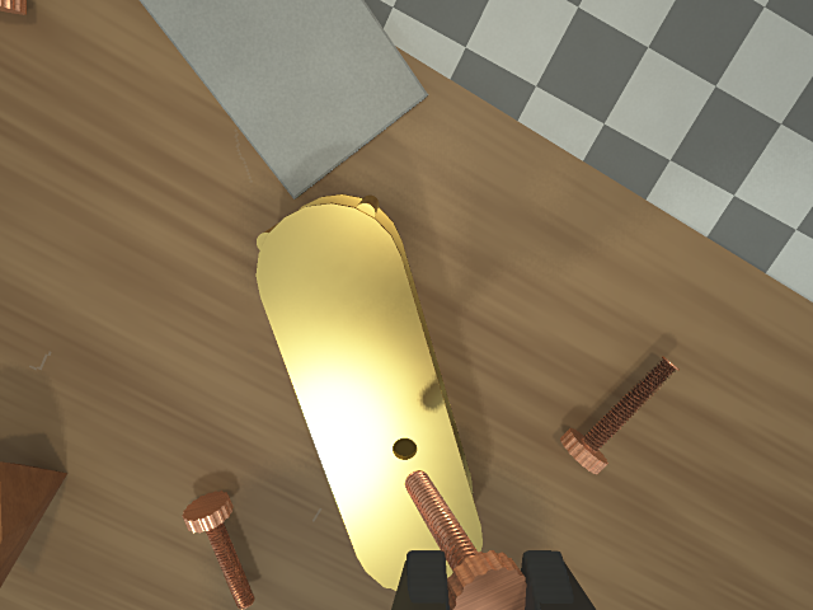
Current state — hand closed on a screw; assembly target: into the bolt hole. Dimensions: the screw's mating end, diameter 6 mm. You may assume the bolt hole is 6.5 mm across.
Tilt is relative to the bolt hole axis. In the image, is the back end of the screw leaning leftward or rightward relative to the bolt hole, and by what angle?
Rightward, 18°
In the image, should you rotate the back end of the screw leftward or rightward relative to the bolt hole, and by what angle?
Leftward, 18°
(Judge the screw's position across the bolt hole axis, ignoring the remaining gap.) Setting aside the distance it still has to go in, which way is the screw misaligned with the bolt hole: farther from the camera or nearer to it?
Nearer
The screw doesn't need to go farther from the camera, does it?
Yes, it does.
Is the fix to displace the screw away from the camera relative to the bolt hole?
Yes
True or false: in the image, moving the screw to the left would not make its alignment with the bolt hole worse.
True
